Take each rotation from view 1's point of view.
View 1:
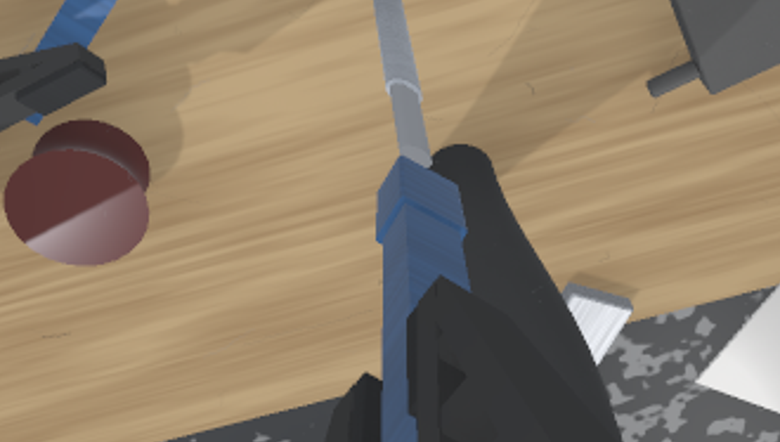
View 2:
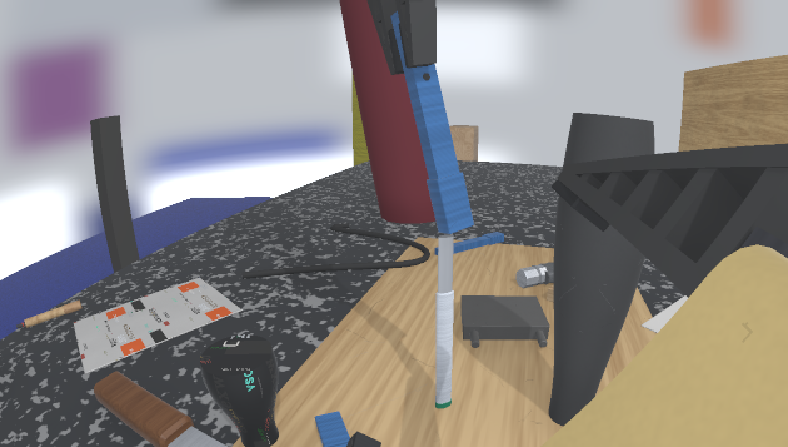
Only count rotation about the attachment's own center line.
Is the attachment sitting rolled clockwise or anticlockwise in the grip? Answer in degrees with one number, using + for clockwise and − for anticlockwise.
-4
